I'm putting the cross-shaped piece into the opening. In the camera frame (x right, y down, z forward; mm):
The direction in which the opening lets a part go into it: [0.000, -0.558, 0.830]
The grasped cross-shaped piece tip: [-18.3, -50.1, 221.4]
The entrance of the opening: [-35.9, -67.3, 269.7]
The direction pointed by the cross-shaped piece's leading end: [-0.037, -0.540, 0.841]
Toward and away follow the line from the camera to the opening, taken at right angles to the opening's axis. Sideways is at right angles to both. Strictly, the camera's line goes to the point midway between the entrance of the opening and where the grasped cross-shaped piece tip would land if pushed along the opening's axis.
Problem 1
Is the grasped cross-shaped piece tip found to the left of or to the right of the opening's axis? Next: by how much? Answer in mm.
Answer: Right, 13.0 mm
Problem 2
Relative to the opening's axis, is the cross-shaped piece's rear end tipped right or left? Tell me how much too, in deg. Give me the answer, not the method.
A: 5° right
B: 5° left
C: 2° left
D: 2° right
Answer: D
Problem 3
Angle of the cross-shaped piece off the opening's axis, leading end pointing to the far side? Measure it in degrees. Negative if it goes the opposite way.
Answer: 2
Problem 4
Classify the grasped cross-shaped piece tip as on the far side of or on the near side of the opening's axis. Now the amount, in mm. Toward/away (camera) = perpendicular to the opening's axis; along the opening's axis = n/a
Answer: Near side, 17.3 mm
